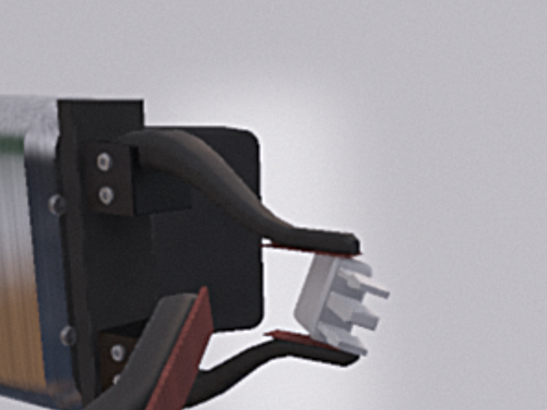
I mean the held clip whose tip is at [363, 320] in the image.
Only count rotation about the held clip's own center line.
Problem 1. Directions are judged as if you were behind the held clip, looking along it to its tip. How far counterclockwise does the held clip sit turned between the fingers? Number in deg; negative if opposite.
21
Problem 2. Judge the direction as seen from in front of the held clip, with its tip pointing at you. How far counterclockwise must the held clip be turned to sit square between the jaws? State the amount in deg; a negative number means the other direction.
21
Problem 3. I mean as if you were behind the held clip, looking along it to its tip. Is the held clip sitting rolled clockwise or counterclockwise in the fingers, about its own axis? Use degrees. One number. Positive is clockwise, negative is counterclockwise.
-21
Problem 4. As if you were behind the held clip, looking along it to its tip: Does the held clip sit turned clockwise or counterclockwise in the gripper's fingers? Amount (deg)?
counterclockwise, 21 degrees
